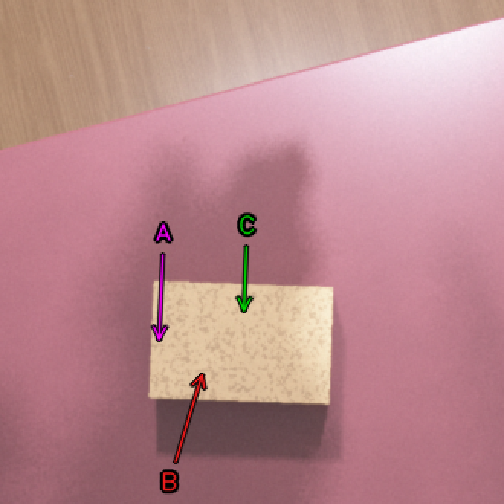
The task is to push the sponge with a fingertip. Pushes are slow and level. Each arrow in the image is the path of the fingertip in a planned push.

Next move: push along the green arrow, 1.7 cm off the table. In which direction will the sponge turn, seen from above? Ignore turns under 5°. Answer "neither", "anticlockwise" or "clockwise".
neither
